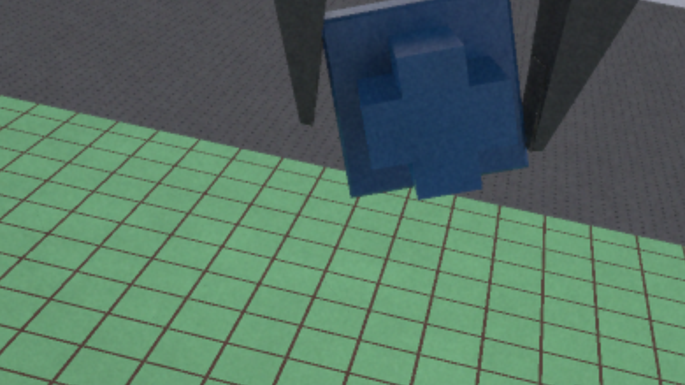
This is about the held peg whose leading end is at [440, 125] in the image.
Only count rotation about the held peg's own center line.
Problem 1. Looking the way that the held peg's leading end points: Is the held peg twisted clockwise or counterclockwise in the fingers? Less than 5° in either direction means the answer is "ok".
Clockwise
